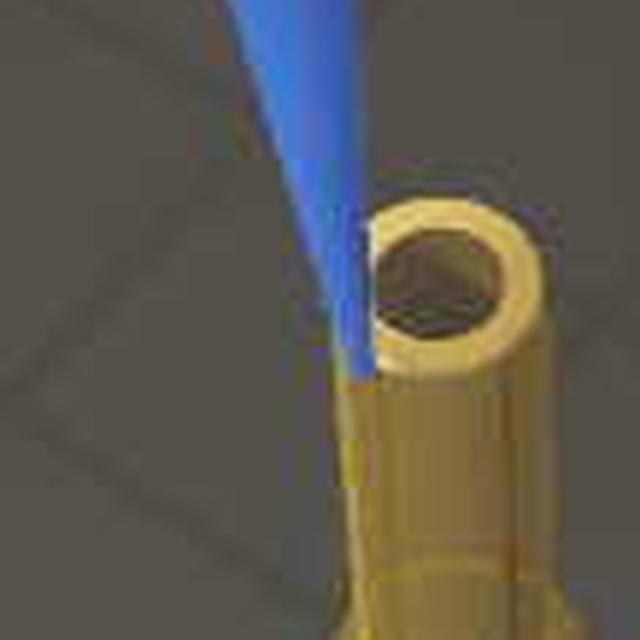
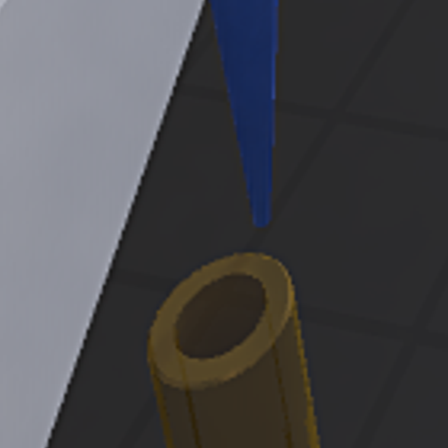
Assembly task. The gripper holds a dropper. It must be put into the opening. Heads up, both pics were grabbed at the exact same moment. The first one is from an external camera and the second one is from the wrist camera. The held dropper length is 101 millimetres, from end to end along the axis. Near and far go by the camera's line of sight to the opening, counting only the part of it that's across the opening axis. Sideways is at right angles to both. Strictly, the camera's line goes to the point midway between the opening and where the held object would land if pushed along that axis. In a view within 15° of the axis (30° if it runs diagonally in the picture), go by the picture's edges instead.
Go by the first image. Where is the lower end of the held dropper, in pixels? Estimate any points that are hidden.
(361, 368)
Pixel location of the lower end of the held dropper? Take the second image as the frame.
(262, 220)
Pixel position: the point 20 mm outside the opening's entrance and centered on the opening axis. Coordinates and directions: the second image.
(194, 175)
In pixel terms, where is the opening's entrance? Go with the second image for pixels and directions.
(220, 315)
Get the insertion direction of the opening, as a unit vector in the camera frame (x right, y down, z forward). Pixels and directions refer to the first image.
[-0.03, 0.71, 0.71]
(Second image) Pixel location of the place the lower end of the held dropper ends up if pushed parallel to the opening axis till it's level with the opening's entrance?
(264, 233)
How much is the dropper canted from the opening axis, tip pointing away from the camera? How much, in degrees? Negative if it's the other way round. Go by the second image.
2.3
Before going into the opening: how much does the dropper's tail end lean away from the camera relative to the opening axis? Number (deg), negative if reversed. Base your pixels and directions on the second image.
-2.3
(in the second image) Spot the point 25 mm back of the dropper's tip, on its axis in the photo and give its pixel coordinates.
(248, 49)
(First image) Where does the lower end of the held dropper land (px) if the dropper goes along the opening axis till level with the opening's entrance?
(363, 386)
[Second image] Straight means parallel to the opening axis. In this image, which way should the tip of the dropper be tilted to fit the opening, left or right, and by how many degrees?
Right, 3.5 degrees
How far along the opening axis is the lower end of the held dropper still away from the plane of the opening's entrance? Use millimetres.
2.0 mm
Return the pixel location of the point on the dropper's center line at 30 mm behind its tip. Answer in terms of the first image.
(308, 71)
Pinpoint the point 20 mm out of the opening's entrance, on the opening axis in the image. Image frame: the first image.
(427, 98)
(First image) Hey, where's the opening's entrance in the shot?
(437, 283)
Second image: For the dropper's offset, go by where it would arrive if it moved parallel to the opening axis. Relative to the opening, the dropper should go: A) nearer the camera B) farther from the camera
A
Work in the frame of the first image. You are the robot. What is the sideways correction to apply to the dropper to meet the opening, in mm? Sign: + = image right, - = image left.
+5.3 mm
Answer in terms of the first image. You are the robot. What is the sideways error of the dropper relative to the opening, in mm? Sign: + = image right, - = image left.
-5.3 mm
